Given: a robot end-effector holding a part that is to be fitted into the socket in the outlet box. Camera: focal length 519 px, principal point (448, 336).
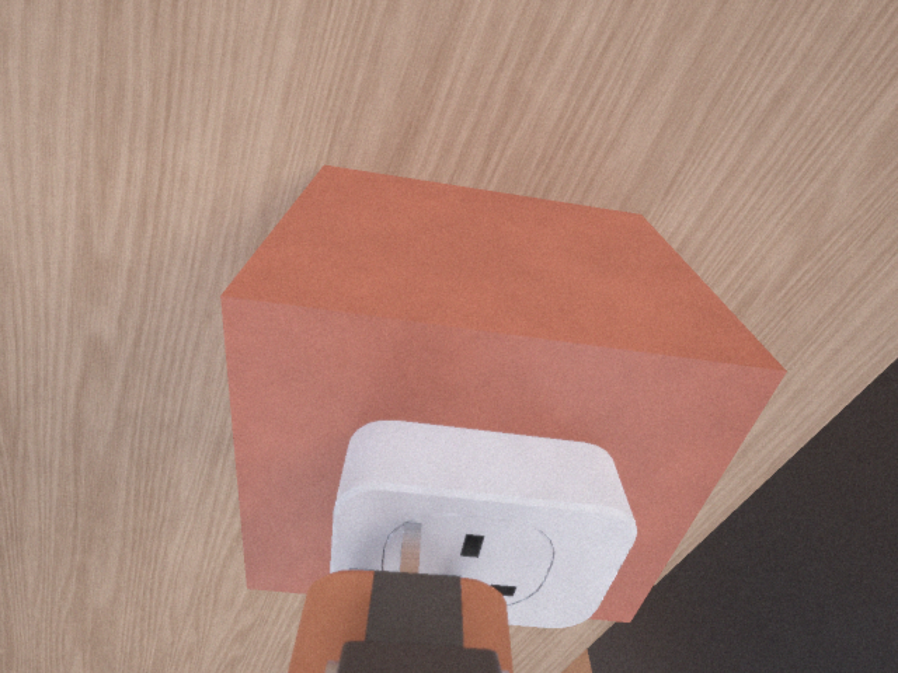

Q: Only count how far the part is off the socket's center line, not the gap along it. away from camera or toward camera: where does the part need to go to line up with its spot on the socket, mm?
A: away from camera, 6 mm
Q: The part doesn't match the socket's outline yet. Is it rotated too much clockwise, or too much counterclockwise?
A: It's rotated too much counterclockwise.
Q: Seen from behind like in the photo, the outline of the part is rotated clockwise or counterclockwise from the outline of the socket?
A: counterclockwise
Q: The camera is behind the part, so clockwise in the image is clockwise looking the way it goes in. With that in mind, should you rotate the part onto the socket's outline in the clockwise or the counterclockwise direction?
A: Rotate it in the clockwise direction.
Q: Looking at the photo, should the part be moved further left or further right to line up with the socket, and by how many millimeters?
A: Further right, 14 mm
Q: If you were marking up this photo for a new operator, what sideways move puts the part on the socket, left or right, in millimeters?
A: Right, 14 mm
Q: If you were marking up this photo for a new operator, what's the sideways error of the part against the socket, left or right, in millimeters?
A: Left, 14 mm
